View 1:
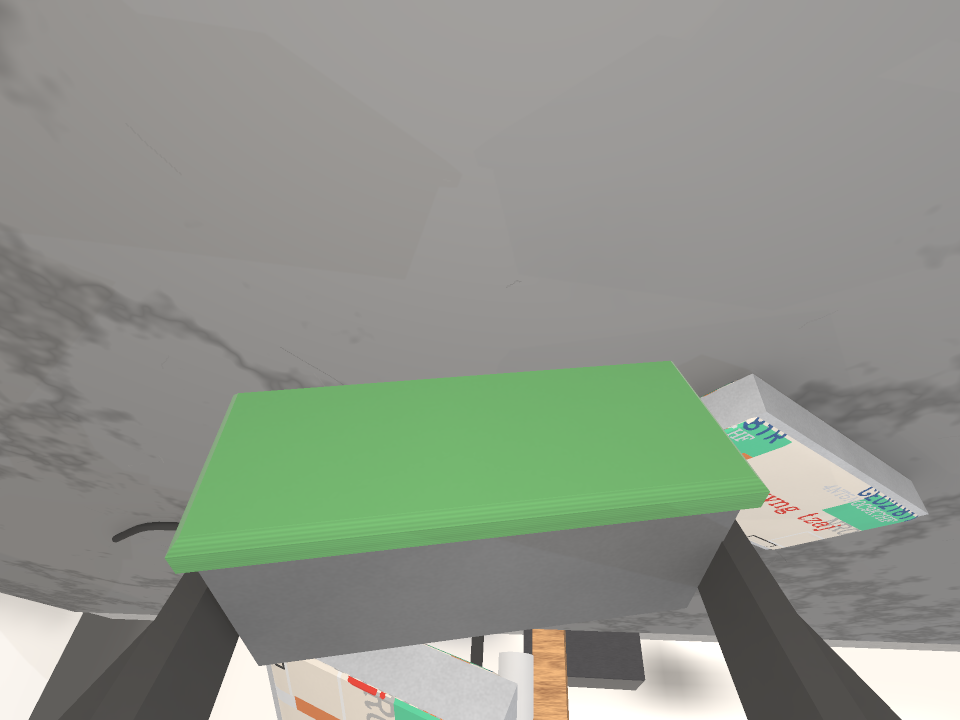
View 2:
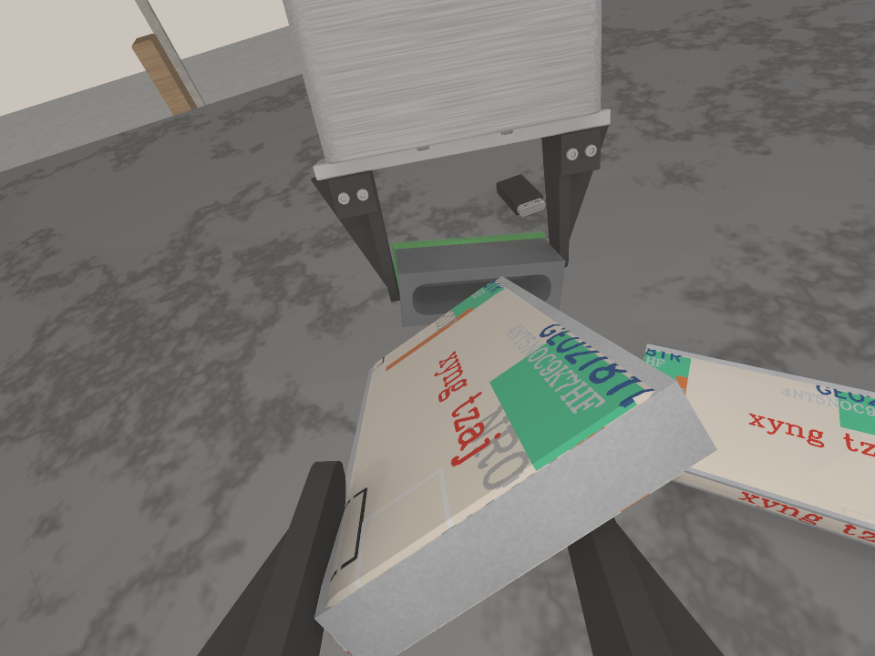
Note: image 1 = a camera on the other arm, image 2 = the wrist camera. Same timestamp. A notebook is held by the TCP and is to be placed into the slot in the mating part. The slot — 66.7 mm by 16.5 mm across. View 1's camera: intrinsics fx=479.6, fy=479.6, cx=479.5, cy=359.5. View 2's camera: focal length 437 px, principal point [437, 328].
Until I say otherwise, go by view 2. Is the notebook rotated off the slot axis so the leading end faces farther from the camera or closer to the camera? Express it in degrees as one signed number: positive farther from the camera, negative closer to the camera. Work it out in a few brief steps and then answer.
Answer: If it were straight, the notebook would be seen about 34° from end-on
It's seen about 16° from end-on
Its tail end leans 34 - 16 = 18° closer to the camera, so its leading end points farther from the camera
Final answer: 18
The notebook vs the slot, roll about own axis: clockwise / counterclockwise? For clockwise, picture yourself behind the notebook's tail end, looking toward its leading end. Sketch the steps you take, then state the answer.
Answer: Across its leading end, its midline runs from [378, 383] to [510, 290]
Matched to the slot, that would run from [362, 344] to [523, 331]
So it's rolled about 32° counterclockwise
Final answer: counterclockwise
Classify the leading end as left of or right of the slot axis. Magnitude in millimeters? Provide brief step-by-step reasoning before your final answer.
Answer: Leading end at [443, 337], slot at [482, 295]
Gap along the axis ≈ 34.4 mm
Pushed straight in, it lands at [434, 298]
Its miss has a component of 46.8 px left
Scale that way ≈ 2.13 px/mm
Offset = 46.8 / 2.13 = 22.0 mm
Final answer: left, 22.0 mm
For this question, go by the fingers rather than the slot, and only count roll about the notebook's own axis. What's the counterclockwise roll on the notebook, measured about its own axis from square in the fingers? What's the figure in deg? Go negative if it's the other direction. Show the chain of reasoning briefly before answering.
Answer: Across its leading end, its midline runs from [378, 383] to [510, 290]
Square in the fingers, that would run from [361, 341] to [523, 333]
So it's rolled about 33° counterclockwise
Final answer: 33
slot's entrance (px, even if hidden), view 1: [474, 564]
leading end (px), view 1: [379, 655]
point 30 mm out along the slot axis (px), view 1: [473, 632]
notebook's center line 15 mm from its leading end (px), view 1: [383, 699]
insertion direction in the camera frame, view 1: [0.01, -0.80, -0.60]
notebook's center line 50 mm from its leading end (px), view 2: [458, 383]
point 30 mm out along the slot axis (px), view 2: [497, 327]
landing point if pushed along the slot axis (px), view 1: [359, 580]
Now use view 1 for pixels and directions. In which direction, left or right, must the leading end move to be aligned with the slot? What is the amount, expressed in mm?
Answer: right, 23.0 mm
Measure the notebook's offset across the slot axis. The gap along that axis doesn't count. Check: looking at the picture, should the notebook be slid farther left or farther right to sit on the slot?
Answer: Farther right
